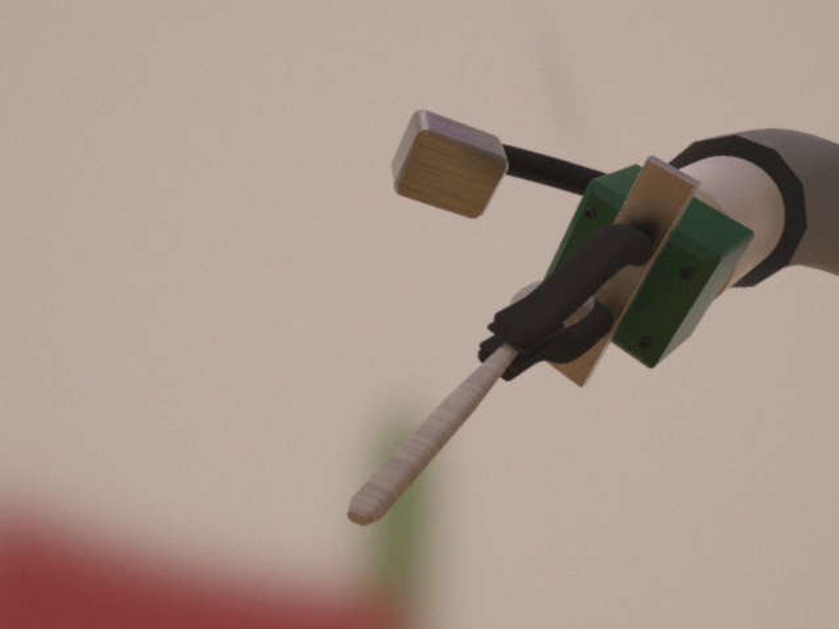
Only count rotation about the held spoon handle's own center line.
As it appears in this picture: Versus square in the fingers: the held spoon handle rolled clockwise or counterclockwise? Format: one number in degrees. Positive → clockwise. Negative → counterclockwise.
-18

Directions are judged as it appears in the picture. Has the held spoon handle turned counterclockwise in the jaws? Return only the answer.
Yes

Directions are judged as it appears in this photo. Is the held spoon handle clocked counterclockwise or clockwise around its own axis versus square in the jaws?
Counterclockwise
